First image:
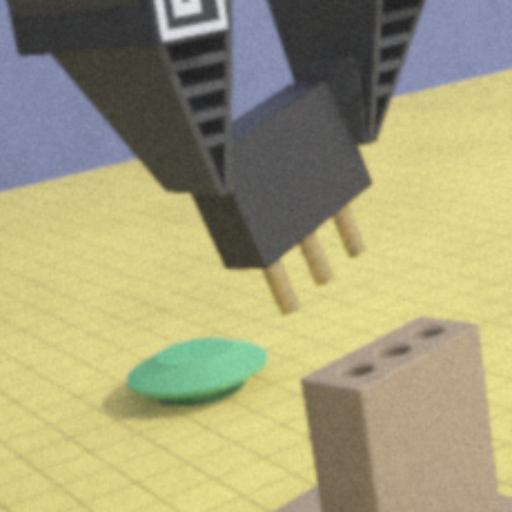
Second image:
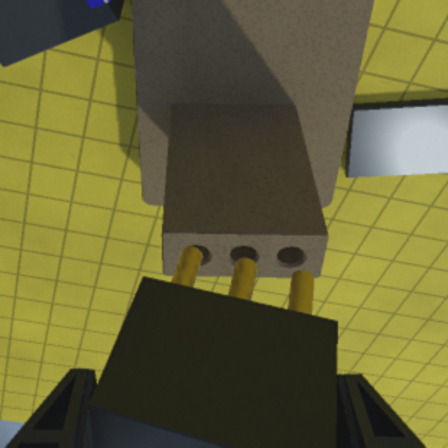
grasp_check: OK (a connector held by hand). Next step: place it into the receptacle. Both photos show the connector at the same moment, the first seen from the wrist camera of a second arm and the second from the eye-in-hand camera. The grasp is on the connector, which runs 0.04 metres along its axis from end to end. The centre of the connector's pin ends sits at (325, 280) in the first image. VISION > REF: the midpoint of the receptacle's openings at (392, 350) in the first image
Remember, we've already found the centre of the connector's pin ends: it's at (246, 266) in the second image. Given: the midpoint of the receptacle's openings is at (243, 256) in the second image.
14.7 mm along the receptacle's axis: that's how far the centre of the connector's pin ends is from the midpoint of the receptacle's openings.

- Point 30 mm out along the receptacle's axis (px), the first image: (373, 214)
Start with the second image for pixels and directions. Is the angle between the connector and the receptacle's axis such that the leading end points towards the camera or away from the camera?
Away
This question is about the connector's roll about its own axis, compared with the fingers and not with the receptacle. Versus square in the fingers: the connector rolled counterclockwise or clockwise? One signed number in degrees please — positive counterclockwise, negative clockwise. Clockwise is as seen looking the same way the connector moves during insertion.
-0.7
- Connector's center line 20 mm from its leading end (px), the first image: (290, 200)
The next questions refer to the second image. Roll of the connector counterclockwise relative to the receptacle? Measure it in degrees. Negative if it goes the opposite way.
0.0
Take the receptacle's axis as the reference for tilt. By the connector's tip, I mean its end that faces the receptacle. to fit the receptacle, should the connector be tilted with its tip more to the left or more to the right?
left
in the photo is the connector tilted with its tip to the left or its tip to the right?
right
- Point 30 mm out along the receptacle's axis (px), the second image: (253, 378)
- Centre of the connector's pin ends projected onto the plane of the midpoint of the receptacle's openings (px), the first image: (334, 343)
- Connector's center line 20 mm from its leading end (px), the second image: (228, 349)
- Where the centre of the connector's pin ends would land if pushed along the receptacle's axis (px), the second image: (241, 213)
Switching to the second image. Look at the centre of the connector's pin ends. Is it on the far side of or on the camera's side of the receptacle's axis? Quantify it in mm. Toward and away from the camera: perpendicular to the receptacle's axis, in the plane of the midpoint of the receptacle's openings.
16 mm to the camera's side
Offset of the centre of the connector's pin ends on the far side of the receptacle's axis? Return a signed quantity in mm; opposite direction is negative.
-16
